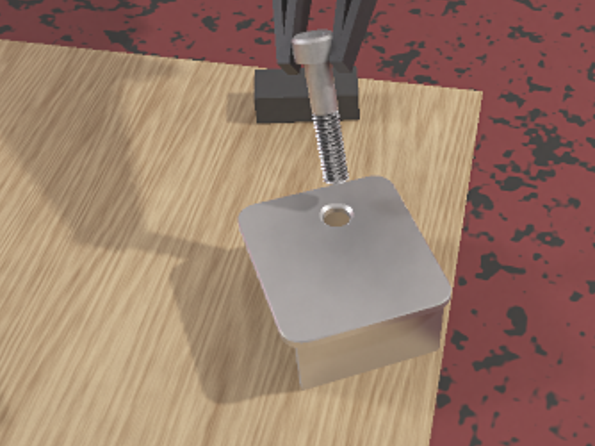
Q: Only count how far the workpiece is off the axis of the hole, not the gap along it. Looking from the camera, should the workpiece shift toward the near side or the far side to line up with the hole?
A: Near side
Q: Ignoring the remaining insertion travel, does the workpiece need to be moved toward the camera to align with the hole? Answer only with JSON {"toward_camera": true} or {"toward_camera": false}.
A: {"toward_camera": true}
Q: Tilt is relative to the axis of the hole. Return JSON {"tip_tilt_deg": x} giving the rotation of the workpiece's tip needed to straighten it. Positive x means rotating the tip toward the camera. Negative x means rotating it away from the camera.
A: {"tip_tilt_deg": -19}
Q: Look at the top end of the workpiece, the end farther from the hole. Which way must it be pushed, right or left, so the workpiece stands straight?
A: Right
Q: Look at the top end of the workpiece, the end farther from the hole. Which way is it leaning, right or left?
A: Left
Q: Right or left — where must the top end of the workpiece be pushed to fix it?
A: It must be pushed to the right.
